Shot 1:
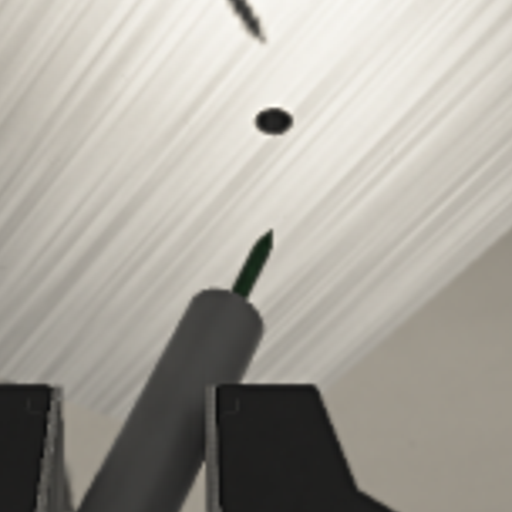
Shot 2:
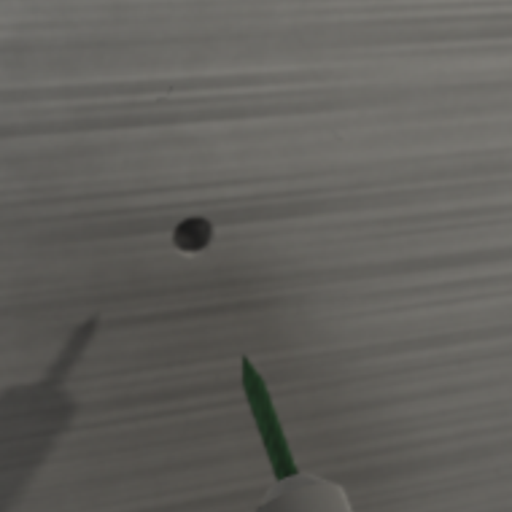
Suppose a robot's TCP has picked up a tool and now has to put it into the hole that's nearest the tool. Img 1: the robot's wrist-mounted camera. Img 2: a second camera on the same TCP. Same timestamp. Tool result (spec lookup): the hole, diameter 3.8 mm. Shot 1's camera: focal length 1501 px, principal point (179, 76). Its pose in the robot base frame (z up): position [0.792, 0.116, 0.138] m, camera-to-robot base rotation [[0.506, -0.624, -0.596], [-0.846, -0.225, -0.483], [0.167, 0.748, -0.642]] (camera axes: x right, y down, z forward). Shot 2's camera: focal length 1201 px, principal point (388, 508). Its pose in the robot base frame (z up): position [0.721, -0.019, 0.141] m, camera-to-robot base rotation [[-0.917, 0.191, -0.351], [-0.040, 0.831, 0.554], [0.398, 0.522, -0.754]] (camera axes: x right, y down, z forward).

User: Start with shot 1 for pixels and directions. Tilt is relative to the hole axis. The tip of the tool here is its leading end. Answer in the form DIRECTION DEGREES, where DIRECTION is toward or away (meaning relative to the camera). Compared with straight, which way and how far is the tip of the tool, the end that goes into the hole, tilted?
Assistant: away 10

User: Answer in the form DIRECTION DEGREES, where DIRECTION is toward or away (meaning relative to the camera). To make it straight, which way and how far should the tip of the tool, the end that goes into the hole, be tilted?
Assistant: toward 10

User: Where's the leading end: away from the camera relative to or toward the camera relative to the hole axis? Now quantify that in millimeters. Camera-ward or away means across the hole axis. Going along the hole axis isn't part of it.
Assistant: Toward, 0.9 mm

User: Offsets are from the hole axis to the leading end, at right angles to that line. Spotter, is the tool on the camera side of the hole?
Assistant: Yes

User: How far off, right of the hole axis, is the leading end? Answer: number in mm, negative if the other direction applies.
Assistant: -0.5

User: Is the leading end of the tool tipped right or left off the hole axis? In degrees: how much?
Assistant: Right, 19°

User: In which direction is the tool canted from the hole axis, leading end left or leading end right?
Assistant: Right
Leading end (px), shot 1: (271, 229)
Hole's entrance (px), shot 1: (273, 121)
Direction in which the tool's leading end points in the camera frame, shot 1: [0.35, -0.52, 0.78]
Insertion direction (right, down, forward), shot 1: [0.03, -0.68, 0.73]
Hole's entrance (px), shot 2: (193, 237)
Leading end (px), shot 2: (243, 356)
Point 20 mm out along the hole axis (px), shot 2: (259, 369)
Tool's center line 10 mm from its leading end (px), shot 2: (280, 457)
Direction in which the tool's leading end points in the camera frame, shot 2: [-0.35, -0.89, 0.30]
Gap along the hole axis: 17.0 mm
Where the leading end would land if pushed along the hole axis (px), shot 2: (189, 245)
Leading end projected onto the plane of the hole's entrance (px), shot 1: (269, 116)
